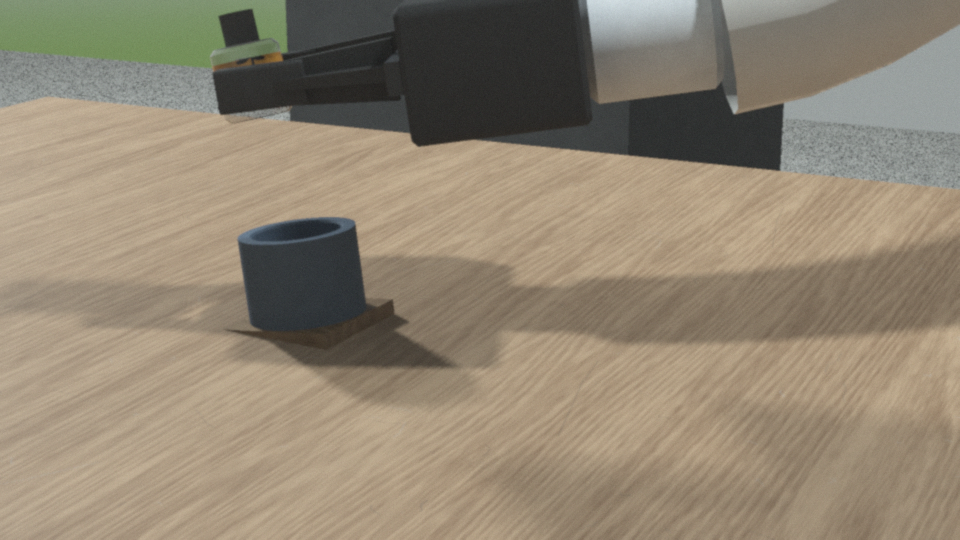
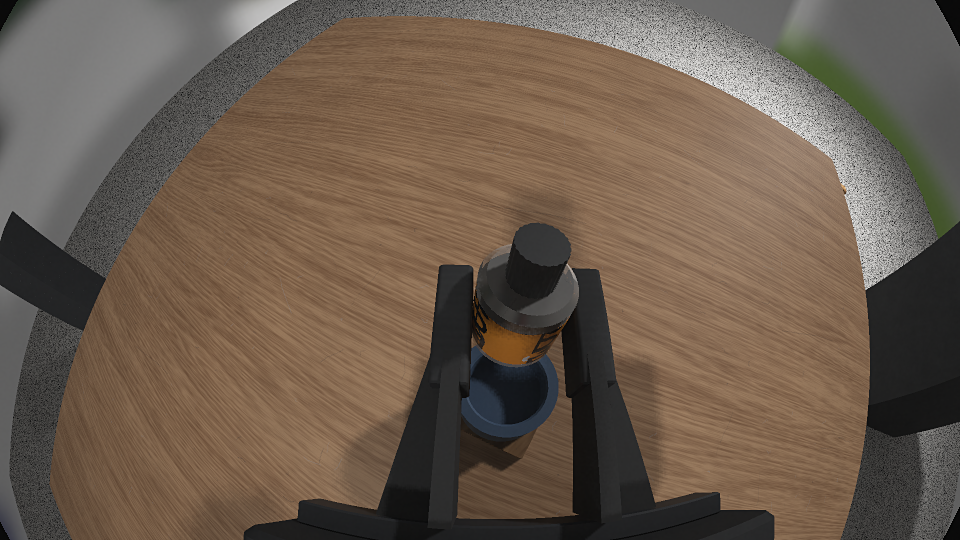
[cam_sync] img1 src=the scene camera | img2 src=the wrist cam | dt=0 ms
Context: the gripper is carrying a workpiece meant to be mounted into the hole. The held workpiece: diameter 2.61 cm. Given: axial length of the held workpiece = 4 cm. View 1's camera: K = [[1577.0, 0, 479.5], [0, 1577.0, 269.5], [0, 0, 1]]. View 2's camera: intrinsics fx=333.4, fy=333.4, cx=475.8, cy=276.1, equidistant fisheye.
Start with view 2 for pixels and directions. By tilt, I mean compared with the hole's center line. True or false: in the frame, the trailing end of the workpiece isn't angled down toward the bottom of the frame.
True
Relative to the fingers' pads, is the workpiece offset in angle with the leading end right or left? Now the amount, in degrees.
left, 5 degrees
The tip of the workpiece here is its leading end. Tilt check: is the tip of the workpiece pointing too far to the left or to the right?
left
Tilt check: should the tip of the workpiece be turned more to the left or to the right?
right
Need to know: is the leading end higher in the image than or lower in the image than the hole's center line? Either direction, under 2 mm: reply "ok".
higher
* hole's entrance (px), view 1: [296, 230]
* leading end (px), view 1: [260, 117]
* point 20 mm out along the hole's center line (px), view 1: [289, 179]
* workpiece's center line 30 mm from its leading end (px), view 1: [241, 38]
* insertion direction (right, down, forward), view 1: [0.11, 0.97, 0.23]
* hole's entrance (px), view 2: [506, 385]
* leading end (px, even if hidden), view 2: [511, 331]
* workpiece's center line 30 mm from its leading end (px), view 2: [533, 271]
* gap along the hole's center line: 44.9 mm
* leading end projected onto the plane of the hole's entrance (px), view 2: [501, 369]
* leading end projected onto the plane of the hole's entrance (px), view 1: [277, 233]
